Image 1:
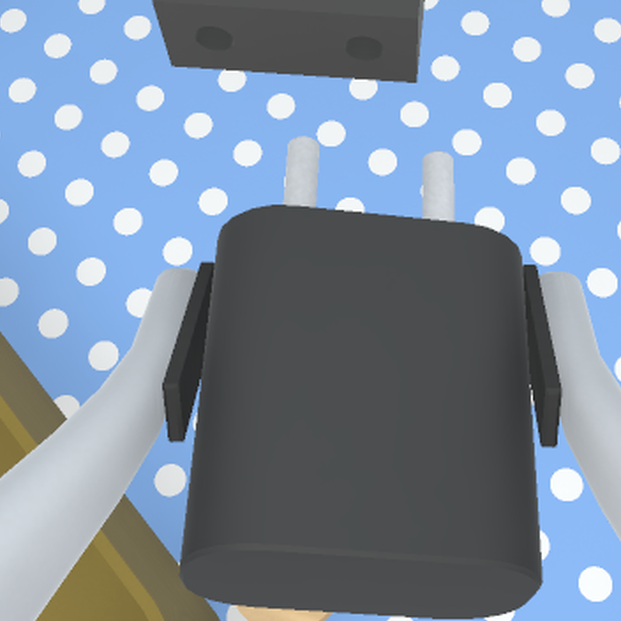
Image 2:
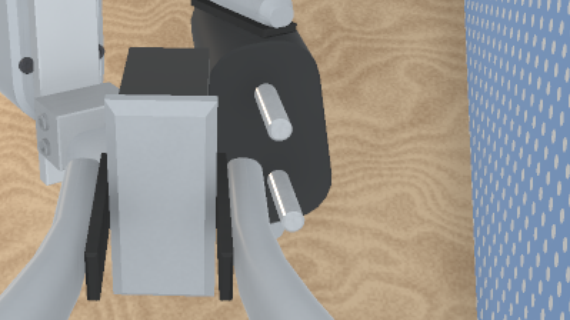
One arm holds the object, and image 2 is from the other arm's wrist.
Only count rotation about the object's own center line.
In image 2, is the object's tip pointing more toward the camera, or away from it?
Toward
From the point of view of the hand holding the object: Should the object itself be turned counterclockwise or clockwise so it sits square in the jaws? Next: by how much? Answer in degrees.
Counterclockwise, 9°
